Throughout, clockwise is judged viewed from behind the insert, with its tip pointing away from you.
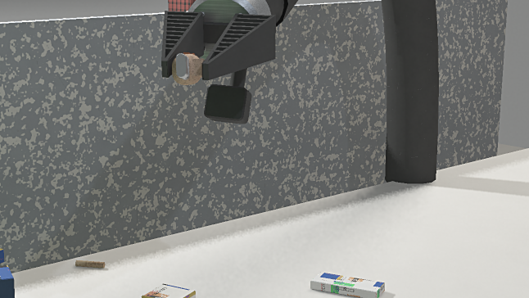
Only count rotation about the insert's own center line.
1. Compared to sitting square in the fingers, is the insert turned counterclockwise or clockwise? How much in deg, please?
clockwise, 7°
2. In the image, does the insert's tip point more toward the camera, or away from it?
toward
